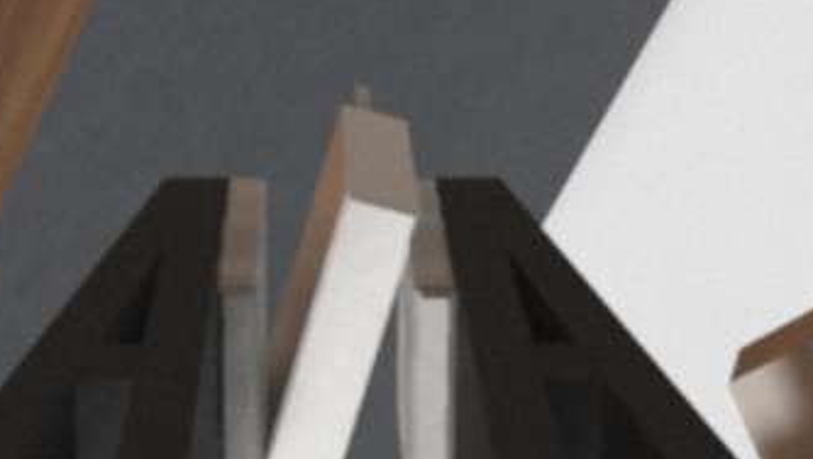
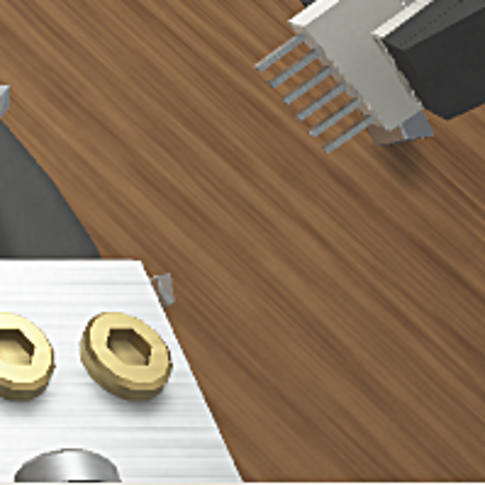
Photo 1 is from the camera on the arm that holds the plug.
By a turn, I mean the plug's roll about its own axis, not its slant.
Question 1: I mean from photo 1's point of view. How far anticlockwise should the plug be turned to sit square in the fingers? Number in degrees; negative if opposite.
+16
